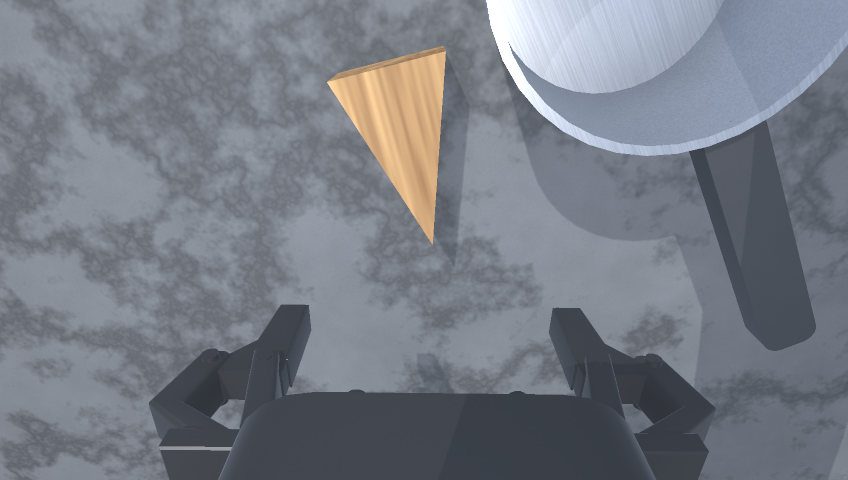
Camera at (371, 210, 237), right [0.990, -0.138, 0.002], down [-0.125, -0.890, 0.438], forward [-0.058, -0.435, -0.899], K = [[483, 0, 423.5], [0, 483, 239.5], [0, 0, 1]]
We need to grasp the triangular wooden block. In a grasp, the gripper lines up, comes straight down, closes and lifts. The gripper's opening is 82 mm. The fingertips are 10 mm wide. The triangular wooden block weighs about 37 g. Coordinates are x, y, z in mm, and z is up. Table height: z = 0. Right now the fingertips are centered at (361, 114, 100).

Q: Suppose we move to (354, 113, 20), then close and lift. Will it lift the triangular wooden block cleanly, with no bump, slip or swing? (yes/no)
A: yes

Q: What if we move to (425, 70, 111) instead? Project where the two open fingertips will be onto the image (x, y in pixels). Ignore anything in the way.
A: (511, 416) and (742, 418)

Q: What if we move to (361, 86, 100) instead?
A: (328, 379) and (552, 382)

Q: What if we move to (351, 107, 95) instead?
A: (291, 327) and (520, 330)

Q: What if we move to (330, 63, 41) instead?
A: (300, 338) and (464, 340)
